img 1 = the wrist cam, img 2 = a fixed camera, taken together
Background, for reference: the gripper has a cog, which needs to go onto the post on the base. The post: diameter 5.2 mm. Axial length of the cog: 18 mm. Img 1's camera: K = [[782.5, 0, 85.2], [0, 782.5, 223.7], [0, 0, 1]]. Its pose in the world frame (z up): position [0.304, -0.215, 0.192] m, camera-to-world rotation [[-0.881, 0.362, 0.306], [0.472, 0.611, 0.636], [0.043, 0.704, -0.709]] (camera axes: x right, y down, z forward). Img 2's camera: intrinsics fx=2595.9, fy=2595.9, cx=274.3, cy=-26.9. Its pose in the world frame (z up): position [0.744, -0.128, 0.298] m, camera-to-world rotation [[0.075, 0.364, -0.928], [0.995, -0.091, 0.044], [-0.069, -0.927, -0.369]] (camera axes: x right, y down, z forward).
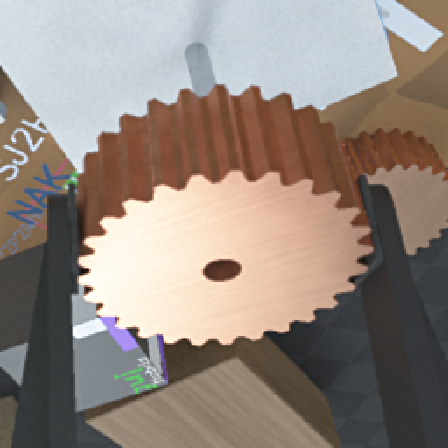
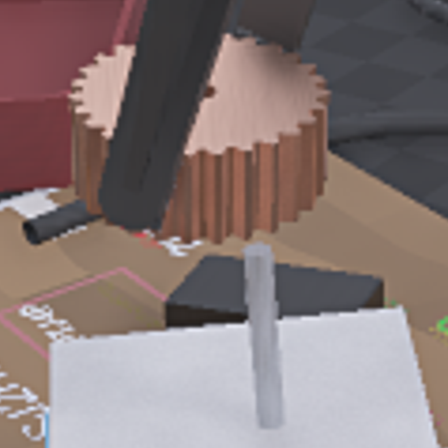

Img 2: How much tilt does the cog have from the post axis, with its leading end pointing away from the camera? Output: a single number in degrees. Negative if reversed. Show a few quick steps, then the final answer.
If it were straight, the cog would be seen about 64° from end-on
It's seen about 60° from end-on
Its rear end leans 64 - 60 = 4° toward the camera, so its leading end points away from the camera
Answer: 4
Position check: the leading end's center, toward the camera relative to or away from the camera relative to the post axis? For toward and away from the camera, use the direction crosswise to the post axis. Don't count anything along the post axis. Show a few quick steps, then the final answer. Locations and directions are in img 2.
Img 2: leading end at [199, 177], post at [257, 250]
Img 1: leading end at [209, 186], post at [223, 156]
Let g be the gap along the axis, d the offset away from img 2's camera, and s the offset to the right in img 2
s ≈ -9.3 mm
In img 2 it looks 13.7 mm out along the axis: 0.89 g + 0.46 d + 0.01 s = 13.7
In img 1 it looks -3.5 mm across the axis (right is positive): 0.99 d + 0.16 s = -3.5
Solving: g = 16.5 mm, d = -2.0 mm
Answer: Toward
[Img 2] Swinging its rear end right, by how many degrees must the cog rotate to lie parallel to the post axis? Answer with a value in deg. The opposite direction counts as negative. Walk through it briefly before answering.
Leading end at [199, 177]
10 mm back along its center line: [199, 128]
If it were straight, that would be at [195, 127]
The difference has a component of 4.2 px right
At about 5.64 px/mm, that's 4.2 / 5.64 = 0.7 mm
Its rear end leans asin(0.7 / 10) = 4° that way, so its leading end points left
Answer: -4
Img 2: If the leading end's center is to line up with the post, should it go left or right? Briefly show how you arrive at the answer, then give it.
Leading end at [199, 177], post at [257, 250]
Gap along the axis ≈ 16.6 mm
Pushed straight on, it lands at [207, 259]
Its miss has a component of 51.1 px left
Scale that way ≈ 5.5 px/mm
Offset = 51.1 / 5.5 = 9.3 mm
Answer: Right
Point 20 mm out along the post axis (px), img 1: [242, 230]
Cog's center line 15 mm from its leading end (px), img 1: [220, 256]
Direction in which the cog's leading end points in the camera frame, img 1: [-0.01, -0.77, 0.63]
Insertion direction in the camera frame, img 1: [-0.04, -0.70, 0.71]
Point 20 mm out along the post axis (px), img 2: [249, 151]
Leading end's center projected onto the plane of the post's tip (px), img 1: [195, 126]
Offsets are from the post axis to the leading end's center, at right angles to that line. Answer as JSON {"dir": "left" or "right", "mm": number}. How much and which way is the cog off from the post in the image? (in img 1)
{"dir": "left", "mm": 3.6}
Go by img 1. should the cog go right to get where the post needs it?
yes
